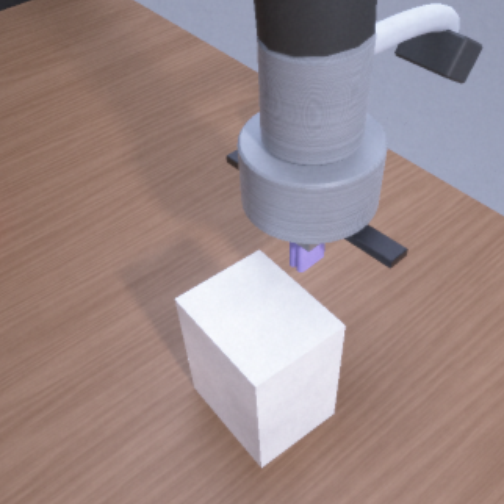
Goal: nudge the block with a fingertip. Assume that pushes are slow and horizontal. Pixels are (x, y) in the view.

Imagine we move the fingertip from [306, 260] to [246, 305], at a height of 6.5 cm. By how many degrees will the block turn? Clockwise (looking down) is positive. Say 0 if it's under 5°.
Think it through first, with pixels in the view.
In the view, it goes mostly left.
The center of mass is at [260, 360]. Projected to the push's height, it's at [259, 342].
The push's line passes above the center of mass.
Pushing left, above the center of mass, turns it counterclockwise.
Answer: -27
